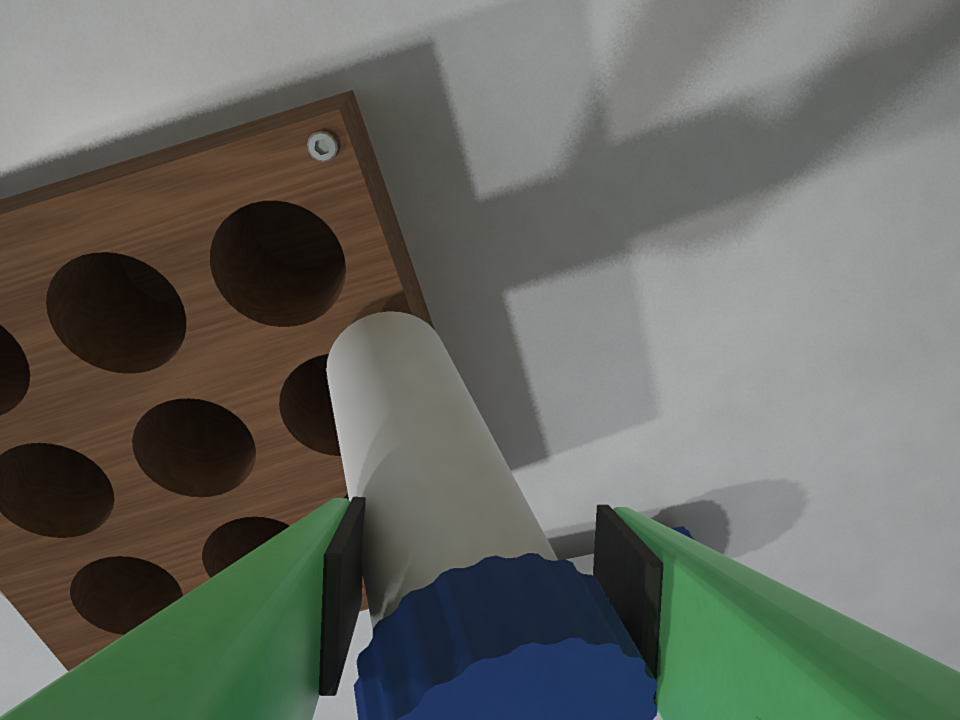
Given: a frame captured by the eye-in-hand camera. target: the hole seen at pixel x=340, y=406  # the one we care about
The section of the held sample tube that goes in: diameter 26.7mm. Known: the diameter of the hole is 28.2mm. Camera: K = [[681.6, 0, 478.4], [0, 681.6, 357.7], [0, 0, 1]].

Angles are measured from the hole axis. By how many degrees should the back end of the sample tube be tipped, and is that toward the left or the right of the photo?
10°, toward the left.

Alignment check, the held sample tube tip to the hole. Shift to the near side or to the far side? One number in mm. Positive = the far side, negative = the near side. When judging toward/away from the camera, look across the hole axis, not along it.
15

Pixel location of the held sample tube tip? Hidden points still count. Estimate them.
[386, 364]

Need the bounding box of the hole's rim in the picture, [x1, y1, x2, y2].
[279, 353, 399, 456]

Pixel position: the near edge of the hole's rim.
[345, 353]

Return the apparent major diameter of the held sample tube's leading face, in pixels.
107

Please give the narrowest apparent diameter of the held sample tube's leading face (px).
93

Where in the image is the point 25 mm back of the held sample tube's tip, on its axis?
[407, 423]

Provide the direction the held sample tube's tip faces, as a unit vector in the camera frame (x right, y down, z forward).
[-0.27, -0.45, 0.85]

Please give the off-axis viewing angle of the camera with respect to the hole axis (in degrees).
31

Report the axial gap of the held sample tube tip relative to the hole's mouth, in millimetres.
5

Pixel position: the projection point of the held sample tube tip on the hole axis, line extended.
[338, 416]

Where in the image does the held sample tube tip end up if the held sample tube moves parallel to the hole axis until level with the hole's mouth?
[387, 355]
